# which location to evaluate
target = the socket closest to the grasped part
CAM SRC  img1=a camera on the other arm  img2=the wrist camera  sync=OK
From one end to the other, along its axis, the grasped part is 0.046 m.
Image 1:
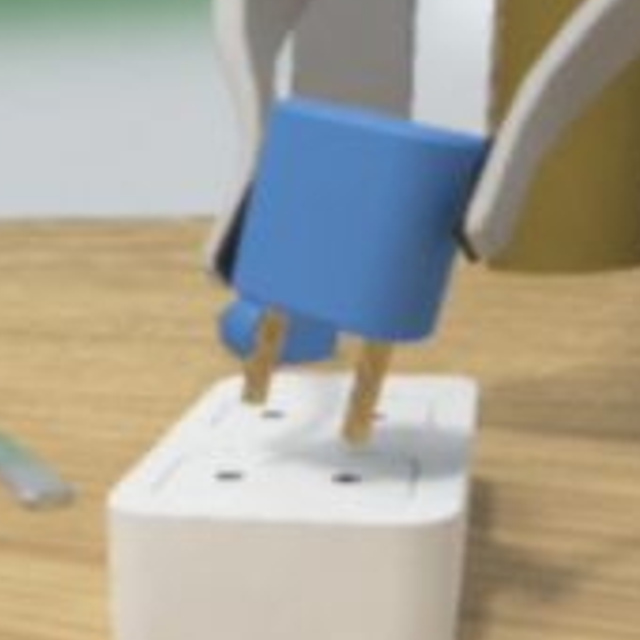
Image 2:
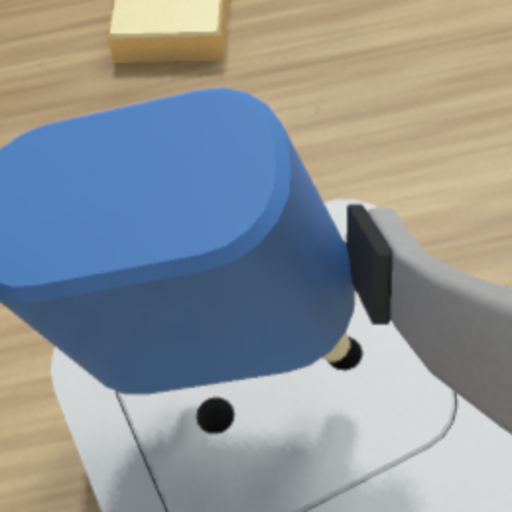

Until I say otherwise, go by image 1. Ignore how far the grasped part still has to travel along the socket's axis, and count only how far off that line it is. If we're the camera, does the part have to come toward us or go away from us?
away from us
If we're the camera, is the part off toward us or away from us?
toward us
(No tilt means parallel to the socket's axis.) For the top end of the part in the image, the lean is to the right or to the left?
right
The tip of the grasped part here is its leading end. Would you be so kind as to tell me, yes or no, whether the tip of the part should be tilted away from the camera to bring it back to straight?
No
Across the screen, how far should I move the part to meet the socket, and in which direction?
2 mm to the left
